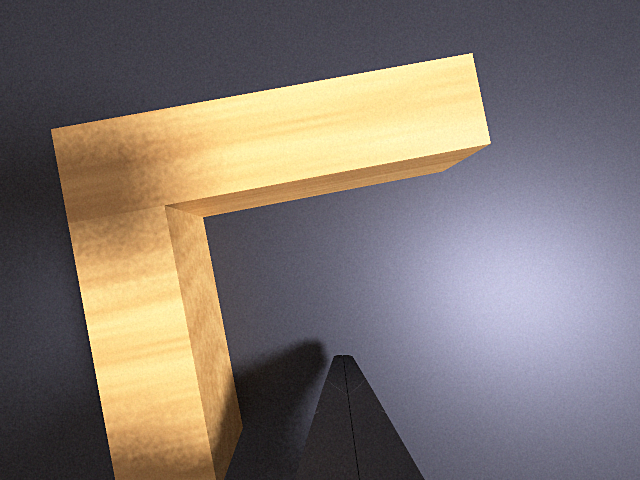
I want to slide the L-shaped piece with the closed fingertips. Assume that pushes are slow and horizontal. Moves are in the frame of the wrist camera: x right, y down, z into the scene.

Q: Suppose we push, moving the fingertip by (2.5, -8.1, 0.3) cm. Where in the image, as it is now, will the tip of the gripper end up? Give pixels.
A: (423, 89)

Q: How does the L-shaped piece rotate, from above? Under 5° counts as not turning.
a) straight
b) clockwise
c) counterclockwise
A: c

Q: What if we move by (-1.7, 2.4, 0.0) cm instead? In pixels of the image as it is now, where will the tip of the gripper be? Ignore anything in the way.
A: (285, 444)
